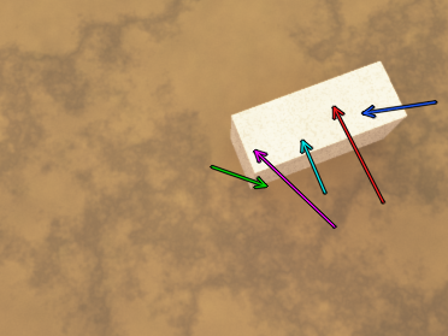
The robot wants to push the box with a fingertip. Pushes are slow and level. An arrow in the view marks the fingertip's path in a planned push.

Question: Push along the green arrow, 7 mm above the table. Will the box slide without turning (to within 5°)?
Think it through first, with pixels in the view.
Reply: The push goes from [211, 166] to [265, 185].
In the view, it goes mostly right.
The center of mass is at [312, 128]. Projected to the push's height, it's at [308, 135].
The push's line passes below the center of mass.
Pushing right, below the center of mass, turns it counterclockwise.
Answer: No
